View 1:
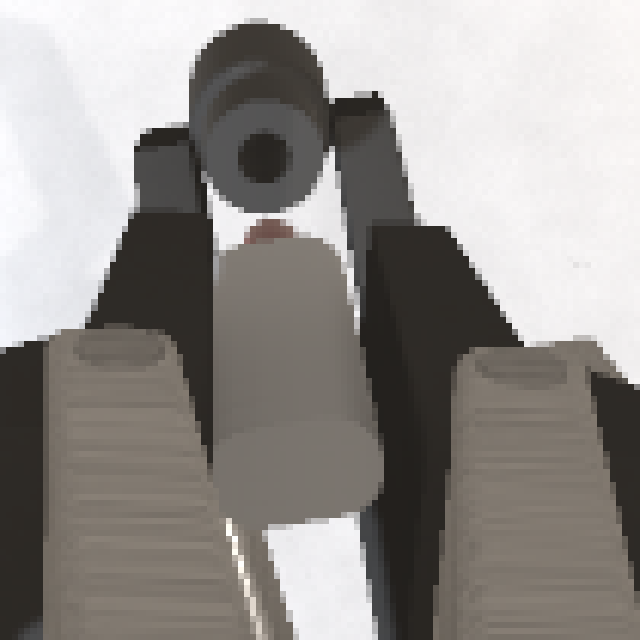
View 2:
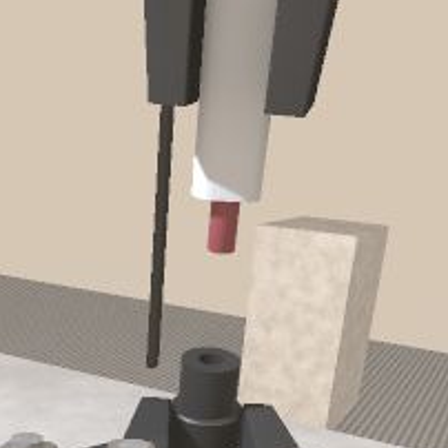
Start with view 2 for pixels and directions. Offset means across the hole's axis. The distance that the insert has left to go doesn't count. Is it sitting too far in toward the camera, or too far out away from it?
Too far in toward the camera
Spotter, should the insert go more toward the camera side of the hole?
No
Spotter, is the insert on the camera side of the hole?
Yes
